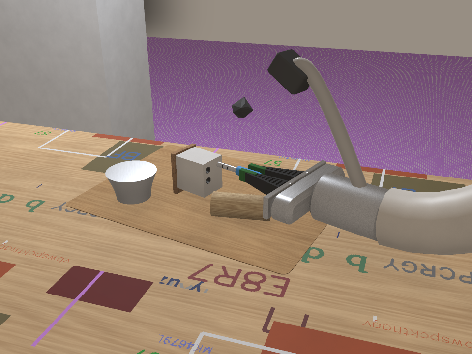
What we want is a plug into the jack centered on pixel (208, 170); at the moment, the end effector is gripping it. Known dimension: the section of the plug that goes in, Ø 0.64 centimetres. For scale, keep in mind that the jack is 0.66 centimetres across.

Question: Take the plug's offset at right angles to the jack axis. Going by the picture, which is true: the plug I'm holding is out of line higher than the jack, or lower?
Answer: higher

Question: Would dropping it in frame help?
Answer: Yes

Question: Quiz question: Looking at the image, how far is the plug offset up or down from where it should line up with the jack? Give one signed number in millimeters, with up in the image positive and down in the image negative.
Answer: +10.3 mm
